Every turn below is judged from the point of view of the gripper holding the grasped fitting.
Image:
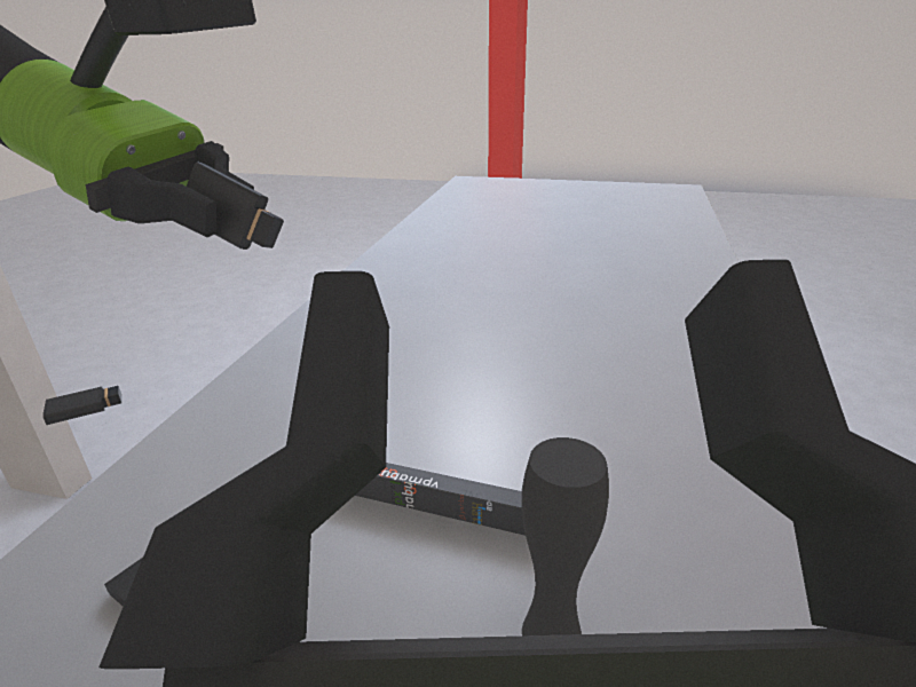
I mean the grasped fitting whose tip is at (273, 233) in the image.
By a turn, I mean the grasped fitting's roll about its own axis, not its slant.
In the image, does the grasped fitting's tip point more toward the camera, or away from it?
Toward
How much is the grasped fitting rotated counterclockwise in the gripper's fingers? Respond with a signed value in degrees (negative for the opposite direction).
28.3
